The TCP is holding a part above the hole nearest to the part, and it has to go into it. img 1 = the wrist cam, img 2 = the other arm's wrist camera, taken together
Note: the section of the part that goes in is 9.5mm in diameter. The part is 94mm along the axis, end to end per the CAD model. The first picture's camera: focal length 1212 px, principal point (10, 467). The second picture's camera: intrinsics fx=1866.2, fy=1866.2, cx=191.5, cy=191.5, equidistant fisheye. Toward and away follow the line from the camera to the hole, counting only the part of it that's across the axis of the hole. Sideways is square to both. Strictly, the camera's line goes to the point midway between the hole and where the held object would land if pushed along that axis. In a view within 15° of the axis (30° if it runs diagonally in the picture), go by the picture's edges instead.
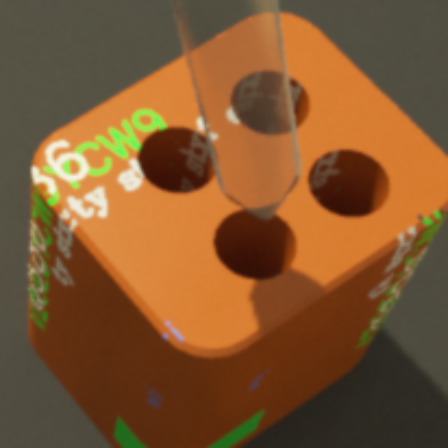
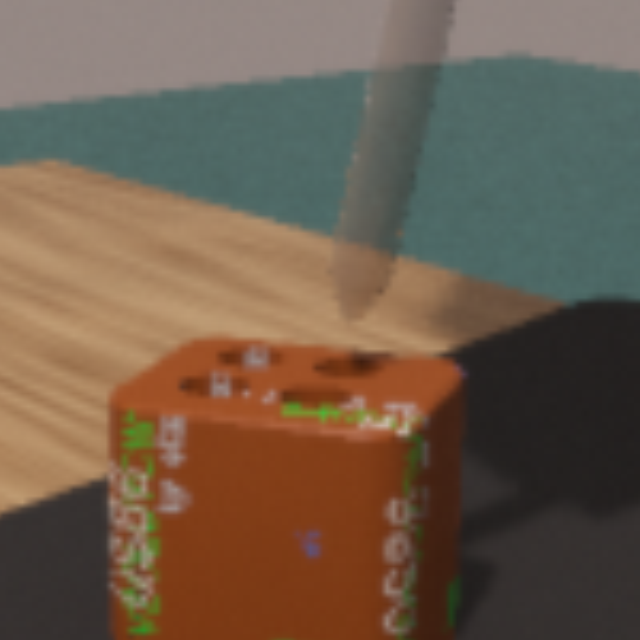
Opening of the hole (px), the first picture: (255, 243)
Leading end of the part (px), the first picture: (266, 210)
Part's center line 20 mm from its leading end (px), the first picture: (246, 111)
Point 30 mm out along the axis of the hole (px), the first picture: (309, 87)
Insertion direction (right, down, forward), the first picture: [0.00, 0.37, 0.93]
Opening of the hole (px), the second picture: (348, 367)
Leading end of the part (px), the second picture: (349, 320)
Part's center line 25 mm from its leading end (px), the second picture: (382, 173)
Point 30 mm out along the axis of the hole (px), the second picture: (350, 174)
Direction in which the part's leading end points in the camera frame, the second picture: [-0.16, 0.89, 0.42]
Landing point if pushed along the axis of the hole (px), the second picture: (348, 367)
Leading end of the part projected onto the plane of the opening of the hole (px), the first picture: (255, 244)
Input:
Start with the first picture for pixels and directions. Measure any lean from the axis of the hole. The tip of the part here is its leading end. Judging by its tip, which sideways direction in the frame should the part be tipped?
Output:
Left
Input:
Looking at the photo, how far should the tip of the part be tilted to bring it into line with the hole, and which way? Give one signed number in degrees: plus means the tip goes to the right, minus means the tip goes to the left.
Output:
-16°
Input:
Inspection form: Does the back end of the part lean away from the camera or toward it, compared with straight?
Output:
The back end leans 7° toward the camera.
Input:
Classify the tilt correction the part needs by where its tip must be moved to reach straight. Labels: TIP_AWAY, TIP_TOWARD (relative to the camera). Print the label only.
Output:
TIP_TOWARD
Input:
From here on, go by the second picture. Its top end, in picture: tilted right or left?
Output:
right
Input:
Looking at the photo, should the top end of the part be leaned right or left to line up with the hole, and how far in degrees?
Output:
Left, 11°
